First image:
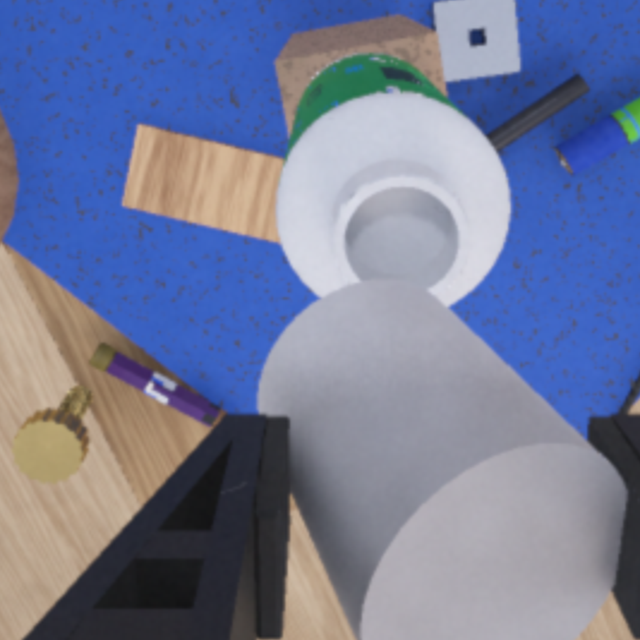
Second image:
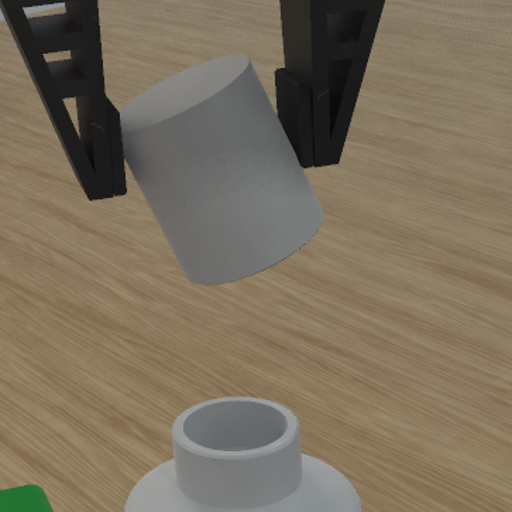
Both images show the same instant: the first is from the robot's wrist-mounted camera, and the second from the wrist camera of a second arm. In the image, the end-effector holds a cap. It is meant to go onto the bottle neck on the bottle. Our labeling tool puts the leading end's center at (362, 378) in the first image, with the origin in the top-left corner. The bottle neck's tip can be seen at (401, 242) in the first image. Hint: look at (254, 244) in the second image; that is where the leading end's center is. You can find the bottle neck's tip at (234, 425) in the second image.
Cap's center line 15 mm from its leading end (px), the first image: (421, 461)
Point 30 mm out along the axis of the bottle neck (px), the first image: (425, 329)
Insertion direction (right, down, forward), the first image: [0.00, -0.20, 0.98]
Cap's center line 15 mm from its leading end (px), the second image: (216, 169)
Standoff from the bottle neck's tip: 29.9 mm
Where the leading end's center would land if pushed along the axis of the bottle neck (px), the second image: (264, 402)
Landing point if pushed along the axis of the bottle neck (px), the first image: (354, 280)
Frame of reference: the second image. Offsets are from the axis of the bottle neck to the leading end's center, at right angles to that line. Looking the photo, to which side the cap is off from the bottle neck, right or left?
Right
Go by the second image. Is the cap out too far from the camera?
Yes
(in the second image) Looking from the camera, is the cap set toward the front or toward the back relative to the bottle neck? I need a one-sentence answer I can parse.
It is set toward the back.
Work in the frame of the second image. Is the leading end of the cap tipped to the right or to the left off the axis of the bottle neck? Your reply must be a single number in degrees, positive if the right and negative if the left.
21
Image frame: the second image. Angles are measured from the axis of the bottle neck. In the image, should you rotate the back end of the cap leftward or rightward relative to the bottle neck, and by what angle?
Rightward, 21°
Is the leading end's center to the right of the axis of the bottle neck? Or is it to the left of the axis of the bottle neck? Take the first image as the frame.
Left
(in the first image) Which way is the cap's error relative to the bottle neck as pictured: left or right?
Left
